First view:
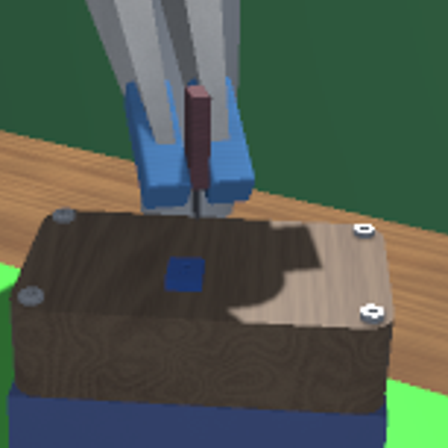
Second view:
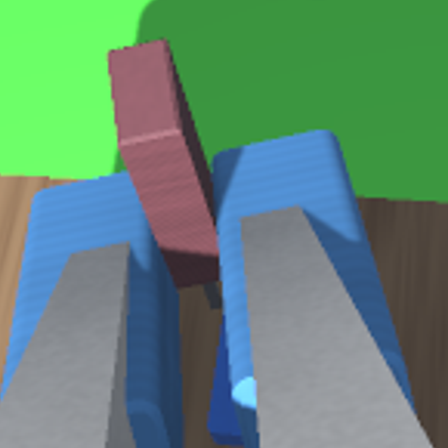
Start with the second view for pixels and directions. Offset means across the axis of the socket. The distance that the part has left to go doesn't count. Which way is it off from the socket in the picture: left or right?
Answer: Left
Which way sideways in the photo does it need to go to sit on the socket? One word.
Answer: right
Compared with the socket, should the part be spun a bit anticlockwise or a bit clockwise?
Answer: clockwise
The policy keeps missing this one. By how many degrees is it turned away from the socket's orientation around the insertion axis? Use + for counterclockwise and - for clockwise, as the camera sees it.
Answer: 17.2°
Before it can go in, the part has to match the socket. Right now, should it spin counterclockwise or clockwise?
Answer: clockwise
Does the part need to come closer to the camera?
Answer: Yes.
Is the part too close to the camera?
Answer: No.
